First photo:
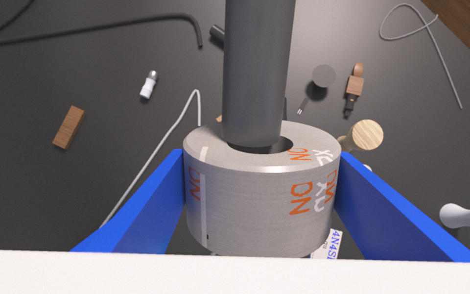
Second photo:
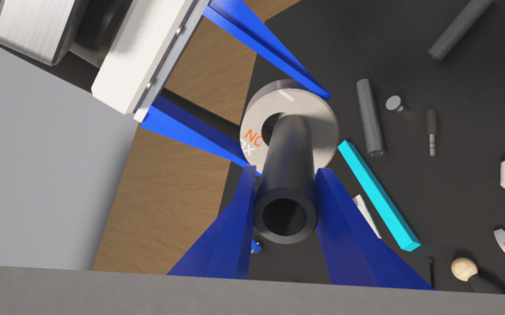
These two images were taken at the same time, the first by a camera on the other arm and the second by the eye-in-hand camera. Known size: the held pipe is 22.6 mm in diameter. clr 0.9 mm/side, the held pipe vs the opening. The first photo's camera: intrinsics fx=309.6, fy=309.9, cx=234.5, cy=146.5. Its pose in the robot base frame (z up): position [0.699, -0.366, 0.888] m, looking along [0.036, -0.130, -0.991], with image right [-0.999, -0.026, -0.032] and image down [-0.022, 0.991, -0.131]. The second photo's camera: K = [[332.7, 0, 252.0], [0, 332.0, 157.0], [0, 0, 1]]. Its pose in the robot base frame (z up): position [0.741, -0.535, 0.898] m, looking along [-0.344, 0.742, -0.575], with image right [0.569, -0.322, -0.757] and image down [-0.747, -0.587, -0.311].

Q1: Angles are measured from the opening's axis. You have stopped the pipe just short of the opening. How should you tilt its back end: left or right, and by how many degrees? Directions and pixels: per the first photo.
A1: Left, 3°

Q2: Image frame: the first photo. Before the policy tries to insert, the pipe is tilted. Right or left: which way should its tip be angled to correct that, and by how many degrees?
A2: Right, 3 degrees

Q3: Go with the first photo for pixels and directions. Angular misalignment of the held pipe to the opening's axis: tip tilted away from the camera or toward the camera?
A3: away

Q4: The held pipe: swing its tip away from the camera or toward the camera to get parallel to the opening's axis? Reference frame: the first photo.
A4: toward

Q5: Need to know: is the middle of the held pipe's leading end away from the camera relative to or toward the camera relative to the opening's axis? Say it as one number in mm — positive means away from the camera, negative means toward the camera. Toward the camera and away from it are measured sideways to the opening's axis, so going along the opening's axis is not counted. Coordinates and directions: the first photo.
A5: 5.0
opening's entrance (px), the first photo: [259, 142]
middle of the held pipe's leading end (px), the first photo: [250, 135]
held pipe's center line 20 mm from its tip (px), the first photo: [254, 83]
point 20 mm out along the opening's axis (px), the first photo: [261, 87]
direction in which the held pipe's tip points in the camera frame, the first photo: [-0.05, 0.92, 0.40]
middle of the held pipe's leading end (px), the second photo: [292, 132]
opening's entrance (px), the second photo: [281, 132]
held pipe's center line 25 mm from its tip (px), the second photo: [290, 147]
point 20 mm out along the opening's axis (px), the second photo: [282, 143]
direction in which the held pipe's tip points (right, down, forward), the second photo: [0.14, -0.38, 0.92]
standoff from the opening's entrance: 1.0 mm
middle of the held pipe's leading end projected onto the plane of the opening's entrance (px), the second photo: [291, 132]
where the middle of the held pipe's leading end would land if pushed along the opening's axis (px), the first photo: [250, 137]
